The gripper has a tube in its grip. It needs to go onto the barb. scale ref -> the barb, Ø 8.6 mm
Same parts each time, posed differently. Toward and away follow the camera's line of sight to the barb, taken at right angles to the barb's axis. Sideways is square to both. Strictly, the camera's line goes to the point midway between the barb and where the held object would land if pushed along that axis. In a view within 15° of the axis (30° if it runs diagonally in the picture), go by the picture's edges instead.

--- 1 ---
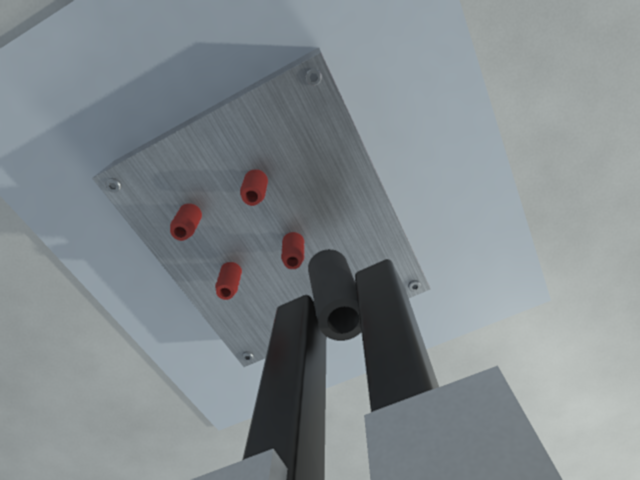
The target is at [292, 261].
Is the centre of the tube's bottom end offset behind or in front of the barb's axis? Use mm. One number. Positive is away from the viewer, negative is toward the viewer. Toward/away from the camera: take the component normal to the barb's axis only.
-0.4

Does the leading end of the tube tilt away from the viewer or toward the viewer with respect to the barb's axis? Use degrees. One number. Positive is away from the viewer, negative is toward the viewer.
4
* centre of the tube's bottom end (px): [327, 267]
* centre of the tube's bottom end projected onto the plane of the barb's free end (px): [327, 259]
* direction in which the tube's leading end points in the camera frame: [-0.11, -0.39, 0.91]
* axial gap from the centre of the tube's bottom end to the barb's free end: 5.2 mm

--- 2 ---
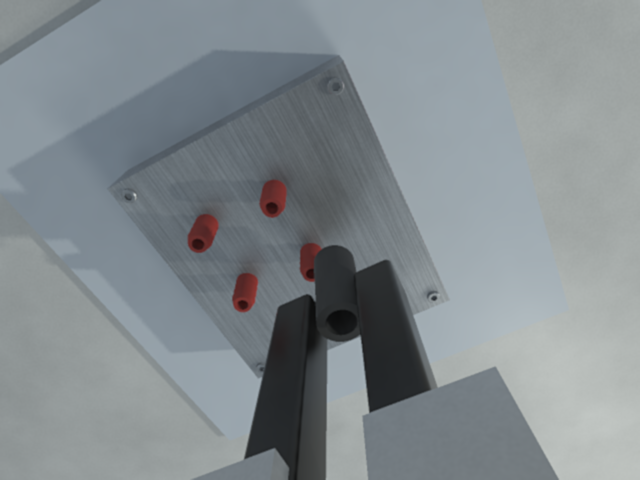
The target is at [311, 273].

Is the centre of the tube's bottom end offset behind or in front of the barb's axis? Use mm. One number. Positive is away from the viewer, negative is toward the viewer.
-4.0

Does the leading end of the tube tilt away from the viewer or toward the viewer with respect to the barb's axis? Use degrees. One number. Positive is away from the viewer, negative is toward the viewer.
0
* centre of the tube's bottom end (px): [334, 262]
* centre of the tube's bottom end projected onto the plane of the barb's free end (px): [334, 262]
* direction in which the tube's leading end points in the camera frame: [-0.04, -0.47, 0.88]
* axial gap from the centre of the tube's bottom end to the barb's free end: 0.2 mm

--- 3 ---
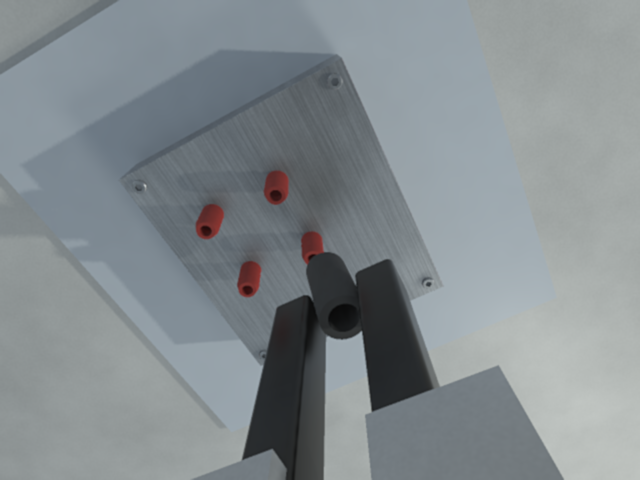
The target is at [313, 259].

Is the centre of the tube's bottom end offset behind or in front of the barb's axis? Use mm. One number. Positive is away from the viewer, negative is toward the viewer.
-0.7

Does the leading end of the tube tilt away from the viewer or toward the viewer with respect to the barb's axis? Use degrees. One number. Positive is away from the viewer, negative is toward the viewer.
6
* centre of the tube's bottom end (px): [325, 270]
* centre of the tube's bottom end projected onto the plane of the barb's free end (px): [323, 256]
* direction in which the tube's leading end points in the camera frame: [-0.14, -0.34, 0.93]
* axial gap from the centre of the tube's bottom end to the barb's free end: 10.4 mm

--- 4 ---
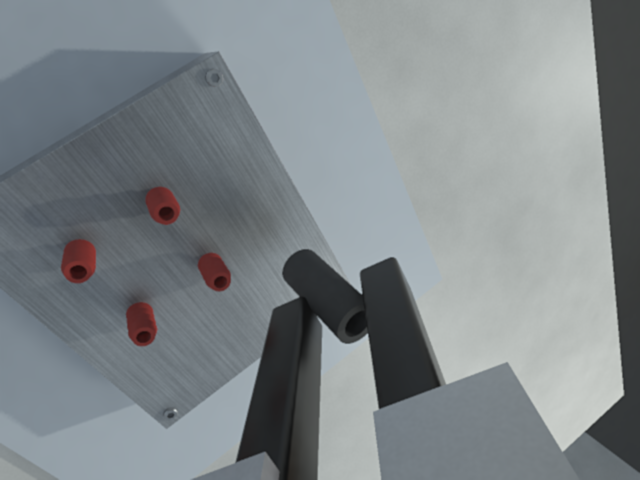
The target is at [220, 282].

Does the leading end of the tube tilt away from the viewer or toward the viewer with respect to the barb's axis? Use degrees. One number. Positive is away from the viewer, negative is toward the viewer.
-11
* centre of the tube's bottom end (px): [300, 266]
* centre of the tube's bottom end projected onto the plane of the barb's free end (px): [297, 264]
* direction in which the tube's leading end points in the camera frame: [-0.53, -0.45, 0.72]
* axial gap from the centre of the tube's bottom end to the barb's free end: 2.4 mm

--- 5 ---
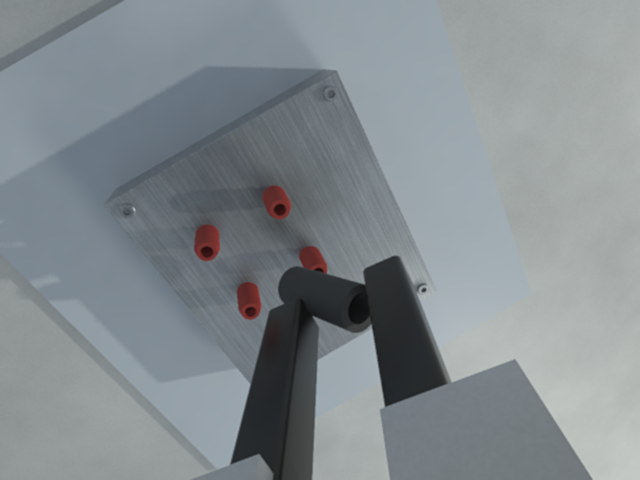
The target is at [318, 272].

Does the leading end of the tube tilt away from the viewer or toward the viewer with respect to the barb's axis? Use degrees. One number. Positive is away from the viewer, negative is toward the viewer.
3
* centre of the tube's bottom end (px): [294, 286]
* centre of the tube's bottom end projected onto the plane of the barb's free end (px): [291, 275]
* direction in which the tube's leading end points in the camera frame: [-0.61, -0.11, 0.79]
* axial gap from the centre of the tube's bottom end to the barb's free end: 7.8 mm
